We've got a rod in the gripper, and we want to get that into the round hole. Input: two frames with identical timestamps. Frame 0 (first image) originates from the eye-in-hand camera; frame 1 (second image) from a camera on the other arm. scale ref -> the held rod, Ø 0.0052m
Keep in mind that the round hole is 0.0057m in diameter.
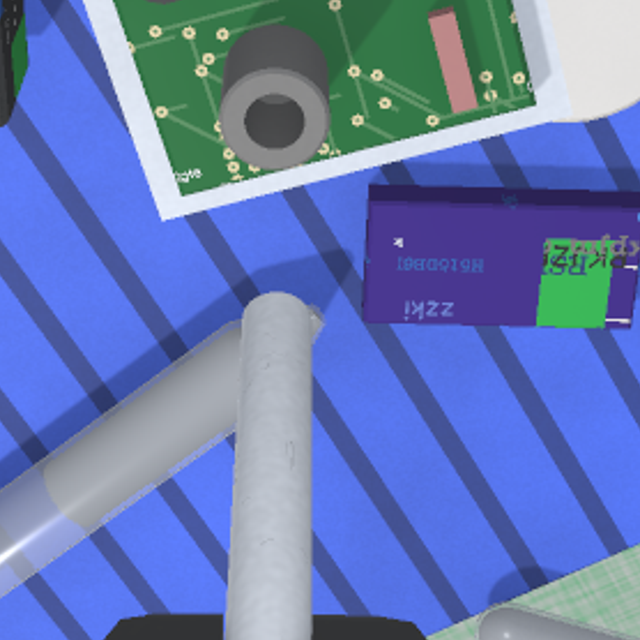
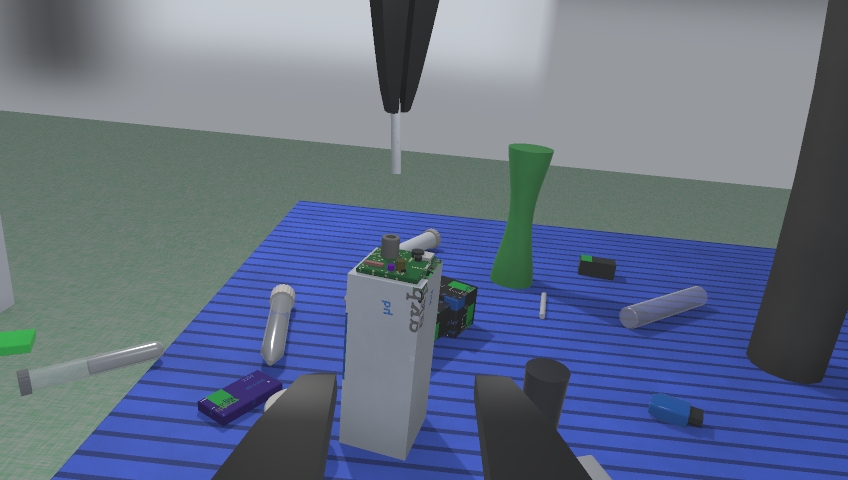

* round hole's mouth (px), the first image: [274, 121]
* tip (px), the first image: [276, 320]
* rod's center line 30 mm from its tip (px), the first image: [268, 620]
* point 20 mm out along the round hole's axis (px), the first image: [272, 219]
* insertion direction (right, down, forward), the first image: [-0.02, -0.46, 0.89]
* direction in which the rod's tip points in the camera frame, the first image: [0.00, -0.56, 0.83]
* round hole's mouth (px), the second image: [391, 236]
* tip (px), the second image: [396, 173]
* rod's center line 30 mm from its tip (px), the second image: [395, 117]
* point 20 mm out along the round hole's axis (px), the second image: [393, 203]
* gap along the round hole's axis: 37.6 mm
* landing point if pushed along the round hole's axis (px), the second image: [391, 237]
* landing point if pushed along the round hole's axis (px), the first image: [279, 116]

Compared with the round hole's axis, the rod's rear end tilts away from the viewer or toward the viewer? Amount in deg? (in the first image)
away, 6.5°

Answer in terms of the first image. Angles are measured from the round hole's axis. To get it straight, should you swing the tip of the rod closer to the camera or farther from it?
farther

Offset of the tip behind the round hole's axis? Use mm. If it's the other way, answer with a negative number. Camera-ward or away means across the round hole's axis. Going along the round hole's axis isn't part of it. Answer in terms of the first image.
-0.6

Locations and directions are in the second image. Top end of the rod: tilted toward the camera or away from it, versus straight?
Away

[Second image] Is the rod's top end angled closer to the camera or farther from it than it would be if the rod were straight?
It's angled farther from the camera.
